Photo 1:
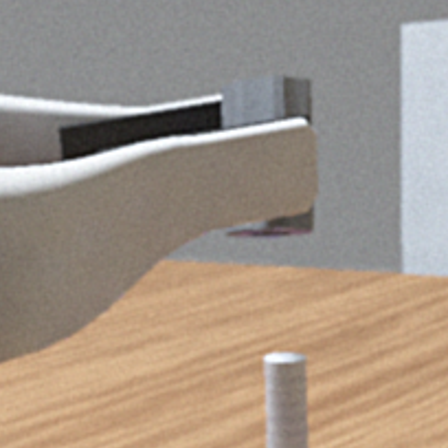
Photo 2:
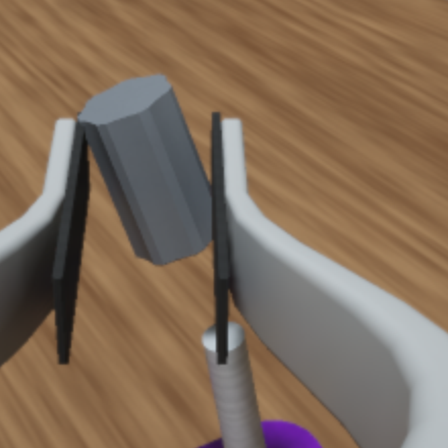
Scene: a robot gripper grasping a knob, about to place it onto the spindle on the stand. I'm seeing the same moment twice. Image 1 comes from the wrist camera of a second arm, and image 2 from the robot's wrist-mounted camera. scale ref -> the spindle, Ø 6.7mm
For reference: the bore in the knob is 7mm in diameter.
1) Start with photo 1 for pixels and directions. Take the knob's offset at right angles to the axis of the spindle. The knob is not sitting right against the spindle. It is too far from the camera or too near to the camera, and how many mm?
Too far from the camera, by 3 mm.
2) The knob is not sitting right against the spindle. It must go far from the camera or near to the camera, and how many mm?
Near to the camera, by 3 mm.
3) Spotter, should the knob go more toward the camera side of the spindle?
Yes
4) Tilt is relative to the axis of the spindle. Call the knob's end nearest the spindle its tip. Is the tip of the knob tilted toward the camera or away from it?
toward
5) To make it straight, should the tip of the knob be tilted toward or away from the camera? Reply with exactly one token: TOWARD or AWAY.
AWAY
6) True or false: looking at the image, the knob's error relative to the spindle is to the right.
False
